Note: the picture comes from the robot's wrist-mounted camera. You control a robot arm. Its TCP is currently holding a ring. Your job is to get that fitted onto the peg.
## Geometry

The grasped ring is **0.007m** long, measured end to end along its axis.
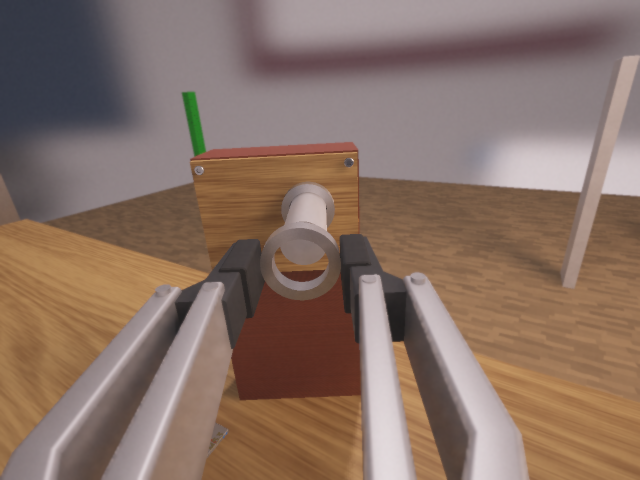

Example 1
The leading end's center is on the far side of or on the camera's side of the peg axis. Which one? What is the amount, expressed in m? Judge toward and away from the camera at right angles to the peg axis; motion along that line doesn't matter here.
camera's side, 0.0001 m
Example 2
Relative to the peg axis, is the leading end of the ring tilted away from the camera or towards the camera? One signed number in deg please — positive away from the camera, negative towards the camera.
0.0
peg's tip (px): [303, 243]
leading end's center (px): [301, 258]
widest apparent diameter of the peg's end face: 48 px
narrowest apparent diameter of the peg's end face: 43 px
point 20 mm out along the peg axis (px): [301, 262]
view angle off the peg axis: 23.7 degrees
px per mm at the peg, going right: 2.0
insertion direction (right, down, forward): [-0.01, -0.39, 0.92]
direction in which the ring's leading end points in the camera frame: [-0.01, -0.39, 0.92]
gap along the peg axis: 0.0164 m
